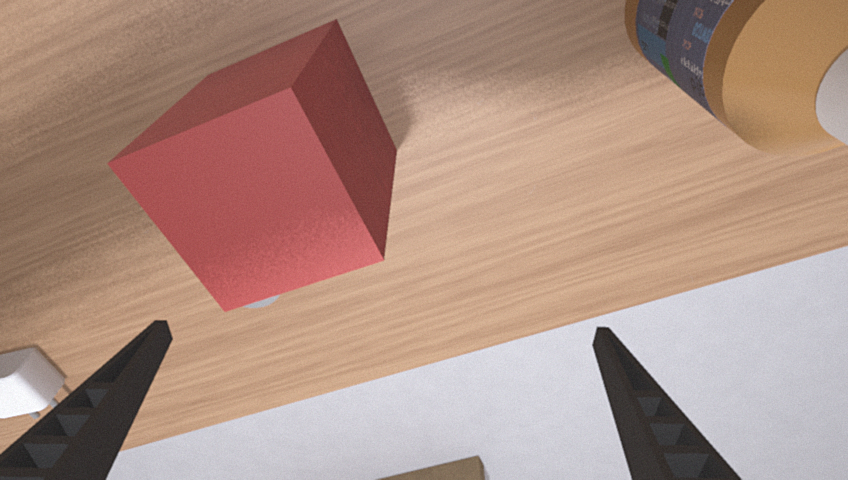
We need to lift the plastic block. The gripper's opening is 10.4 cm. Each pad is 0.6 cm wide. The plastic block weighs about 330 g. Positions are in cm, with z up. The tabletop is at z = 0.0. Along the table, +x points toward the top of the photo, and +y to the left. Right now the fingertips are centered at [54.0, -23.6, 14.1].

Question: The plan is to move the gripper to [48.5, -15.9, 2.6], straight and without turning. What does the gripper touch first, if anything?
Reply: Nothing

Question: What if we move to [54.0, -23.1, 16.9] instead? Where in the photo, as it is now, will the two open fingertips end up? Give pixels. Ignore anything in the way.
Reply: [91, 425] and [605, 432]

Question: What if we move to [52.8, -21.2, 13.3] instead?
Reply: [106, 343] and [491, 349]

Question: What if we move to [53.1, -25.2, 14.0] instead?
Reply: [241, 353] and [648, 359]

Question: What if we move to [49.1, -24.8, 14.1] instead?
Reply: [253, 453] and [604, 459]

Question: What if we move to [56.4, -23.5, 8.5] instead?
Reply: [220, 145] and [560, 150]

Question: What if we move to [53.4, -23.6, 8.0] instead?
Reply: [245, 221] and [546, 226]

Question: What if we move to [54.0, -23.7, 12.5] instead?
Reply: [199, 287] and [584, 293]
